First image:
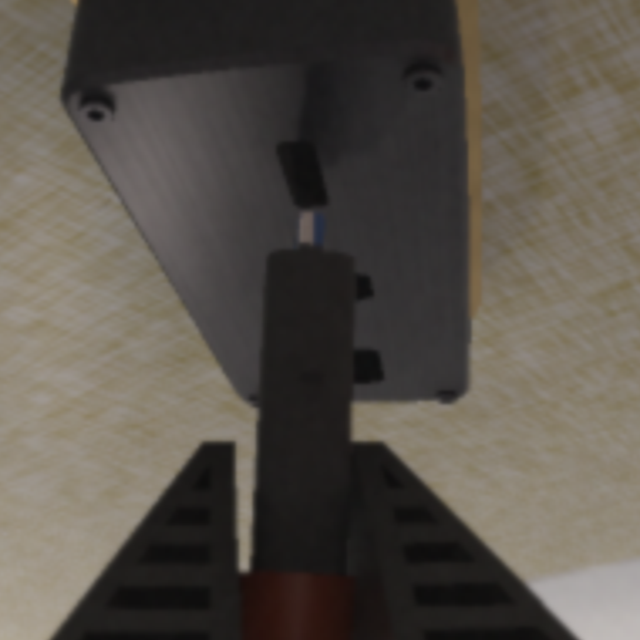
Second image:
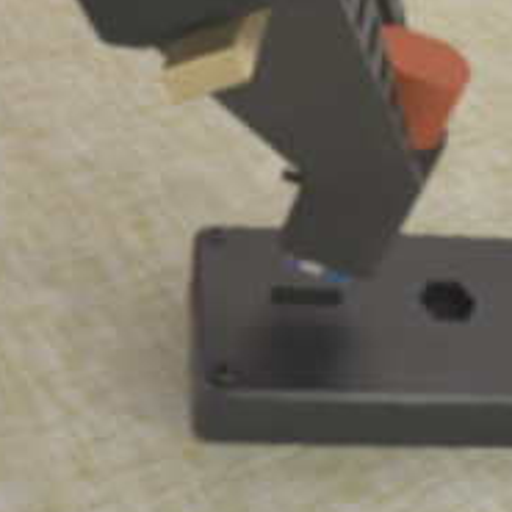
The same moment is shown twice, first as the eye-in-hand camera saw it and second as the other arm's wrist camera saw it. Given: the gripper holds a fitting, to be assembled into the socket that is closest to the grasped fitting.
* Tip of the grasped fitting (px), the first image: (308, 232)
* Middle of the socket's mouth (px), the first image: (303, 176)
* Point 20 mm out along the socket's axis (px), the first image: (301, 292)
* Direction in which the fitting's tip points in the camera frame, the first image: [0.06, -0.99, 0.10]
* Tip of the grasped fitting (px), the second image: (319, 270)
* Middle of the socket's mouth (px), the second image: (305, 296)
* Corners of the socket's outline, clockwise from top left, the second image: (268, 286), (340, 288), (343, 306), (270, 303)
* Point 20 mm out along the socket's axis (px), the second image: (319, 239)
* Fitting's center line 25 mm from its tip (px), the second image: (354, 198)
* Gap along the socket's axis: 9.0 mm
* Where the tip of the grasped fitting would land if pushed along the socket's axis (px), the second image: (313, 294)
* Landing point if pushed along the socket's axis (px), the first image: (308, 182)
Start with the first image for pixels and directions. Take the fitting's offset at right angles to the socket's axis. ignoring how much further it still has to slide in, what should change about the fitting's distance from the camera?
make it closer
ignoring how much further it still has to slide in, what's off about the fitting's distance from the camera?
it's too far
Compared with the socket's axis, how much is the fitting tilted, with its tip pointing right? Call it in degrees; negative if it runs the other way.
0
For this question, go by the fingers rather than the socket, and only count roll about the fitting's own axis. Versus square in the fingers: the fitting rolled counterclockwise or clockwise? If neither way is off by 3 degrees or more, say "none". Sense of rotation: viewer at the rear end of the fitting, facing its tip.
none
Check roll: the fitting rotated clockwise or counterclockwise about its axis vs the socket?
Clockwise
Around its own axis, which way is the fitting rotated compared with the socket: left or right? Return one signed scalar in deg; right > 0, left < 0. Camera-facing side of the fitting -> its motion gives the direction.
14
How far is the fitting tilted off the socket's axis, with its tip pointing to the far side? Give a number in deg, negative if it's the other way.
-10
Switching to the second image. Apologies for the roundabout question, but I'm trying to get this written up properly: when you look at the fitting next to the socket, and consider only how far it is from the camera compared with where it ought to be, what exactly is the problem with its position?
It's too far from the camera
